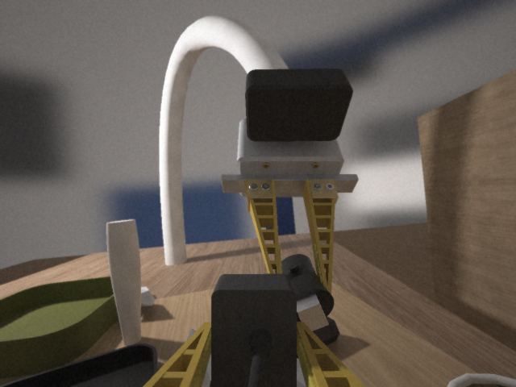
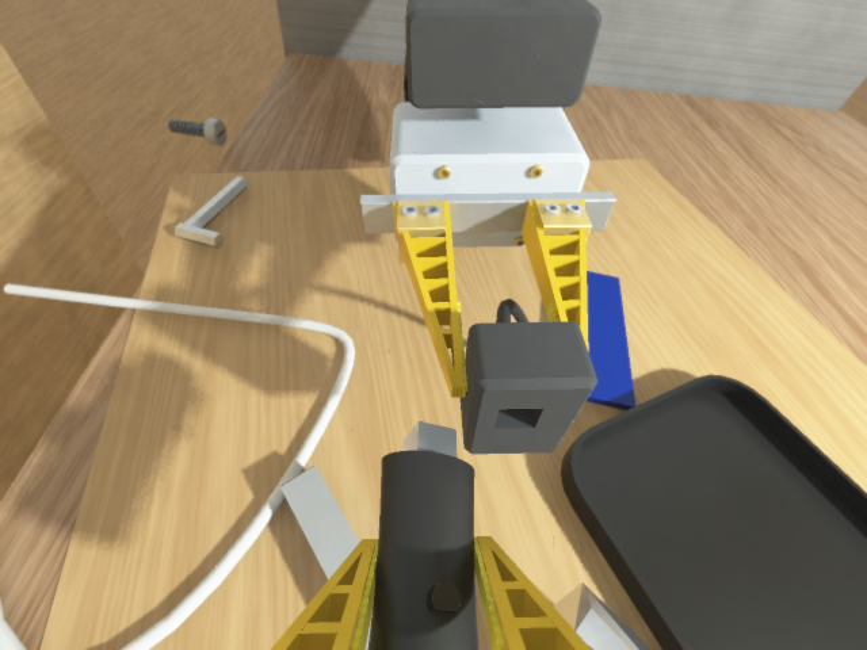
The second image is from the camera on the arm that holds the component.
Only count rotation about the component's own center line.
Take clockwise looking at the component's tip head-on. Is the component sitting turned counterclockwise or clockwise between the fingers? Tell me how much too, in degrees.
23.5° counterclockwise

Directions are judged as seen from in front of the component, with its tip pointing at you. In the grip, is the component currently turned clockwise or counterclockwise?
Counterclockwise

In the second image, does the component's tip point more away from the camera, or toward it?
Away
